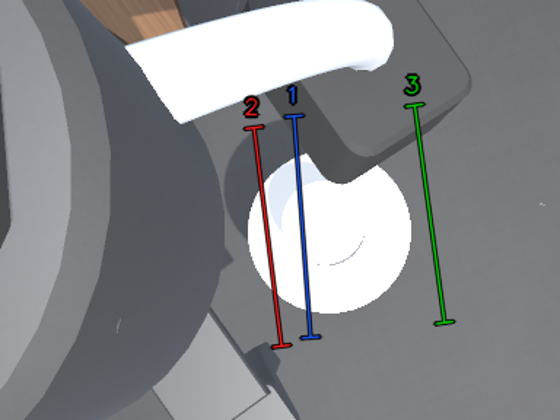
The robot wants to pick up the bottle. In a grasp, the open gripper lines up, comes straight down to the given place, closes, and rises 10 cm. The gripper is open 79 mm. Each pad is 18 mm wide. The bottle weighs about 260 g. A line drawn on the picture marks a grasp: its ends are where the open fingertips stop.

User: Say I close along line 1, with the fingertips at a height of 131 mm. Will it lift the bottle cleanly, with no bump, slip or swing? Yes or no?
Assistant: Yes
